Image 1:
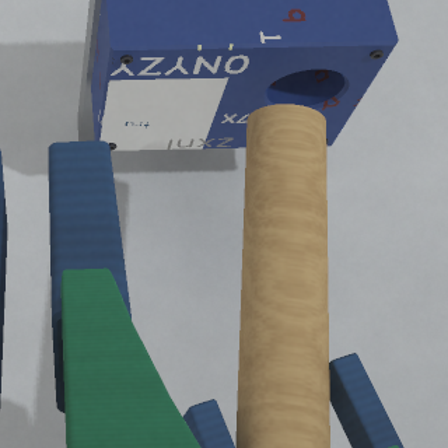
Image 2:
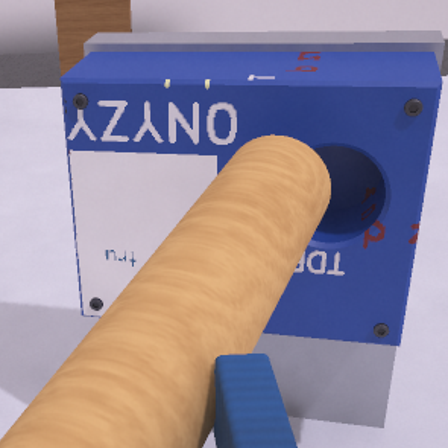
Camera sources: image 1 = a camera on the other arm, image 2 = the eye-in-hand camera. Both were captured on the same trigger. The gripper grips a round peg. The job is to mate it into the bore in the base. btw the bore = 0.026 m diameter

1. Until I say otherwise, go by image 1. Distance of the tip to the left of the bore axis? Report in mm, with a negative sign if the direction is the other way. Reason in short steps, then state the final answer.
Tip at (286, 122), bore at (305, 91)
Gap along the axis ≈ 16.9 mm
Pushed straight in, it lands at (277, 77)
Its miss has a component of 25.3 px to the left
Scale that way ≈ 3.1 px/mm
Offset = 25.3 / 3.1 = 8.2 mm
So: 8.2
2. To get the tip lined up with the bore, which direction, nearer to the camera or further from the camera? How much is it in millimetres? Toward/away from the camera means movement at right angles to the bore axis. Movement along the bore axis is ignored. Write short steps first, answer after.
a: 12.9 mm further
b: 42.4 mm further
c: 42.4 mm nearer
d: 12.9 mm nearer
Image 1: tip at (286, 122), bore at (305, 91)
Image 2: tip at (276, 186), bore at (330, 197)
Let g be the gap along the axis, d the offset away from image 1's camera, and s the offset to the right in image 1
s ≈ -8.2 mm
In image 1 it looks 8.6 mm out along the axis: 0.88 g + 0.48 d + 0.01 s = 8.6
In image 2 it looks -1.9 mm out along the axis: 0.39 g + 0.86 d - 0.32 s = -1.9
Solving: g = 16.9 mm, d = -12.9 mm
So: a
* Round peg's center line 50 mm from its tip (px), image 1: (284, 271)
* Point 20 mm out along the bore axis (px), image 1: (317, 143)
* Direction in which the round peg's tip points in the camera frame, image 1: [0.15, -0.87, 0.47]
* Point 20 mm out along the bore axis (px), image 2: (327, 232)
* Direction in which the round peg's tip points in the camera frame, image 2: [0.43, -0.53, 0.73]
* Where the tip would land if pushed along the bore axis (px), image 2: (283, 160)
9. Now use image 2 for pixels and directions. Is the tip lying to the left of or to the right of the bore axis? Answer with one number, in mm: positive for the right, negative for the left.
-12.8
